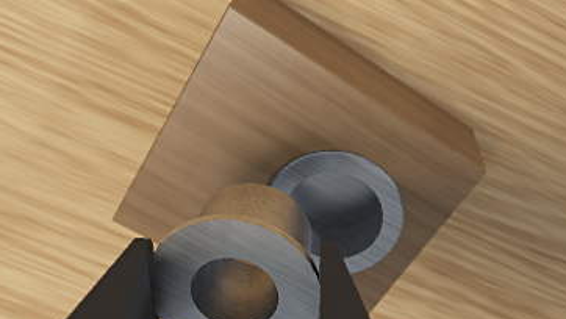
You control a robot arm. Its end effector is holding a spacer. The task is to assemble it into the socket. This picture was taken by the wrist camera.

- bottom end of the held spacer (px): [255, 233]
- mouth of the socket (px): [333, 217]
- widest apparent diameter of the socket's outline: 99 px
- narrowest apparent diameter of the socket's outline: 86 px
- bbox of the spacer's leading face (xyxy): [198, 183, 311, 279]
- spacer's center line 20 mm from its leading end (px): [236, 290]
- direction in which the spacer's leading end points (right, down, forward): [0.04, -0.55, 0.83]
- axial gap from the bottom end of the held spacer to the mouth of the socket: 21.9 mm
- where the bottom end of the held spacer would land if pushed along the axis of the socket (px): [268, 187]
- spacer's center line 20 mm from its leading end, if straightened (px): [240, 287]
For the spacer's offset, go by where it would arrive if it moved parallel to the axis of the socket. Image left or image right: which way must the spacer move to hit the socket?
Image right
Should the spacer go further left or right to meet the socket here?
right
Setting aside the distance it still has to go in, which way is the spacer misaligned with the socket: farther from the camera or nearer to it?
Nearer
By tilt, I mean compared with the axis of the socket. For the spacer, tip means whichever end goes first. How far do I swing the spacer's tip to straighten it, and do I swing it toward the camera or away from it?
2°, away from the camera
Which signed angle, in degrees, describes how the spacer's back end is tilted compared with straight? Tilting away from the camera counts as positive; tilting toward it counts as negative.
+2°
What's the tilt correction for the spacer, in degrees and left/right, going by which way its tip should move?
2° left
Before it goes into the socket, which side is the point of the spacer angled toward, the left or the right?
It's angled toward the right.
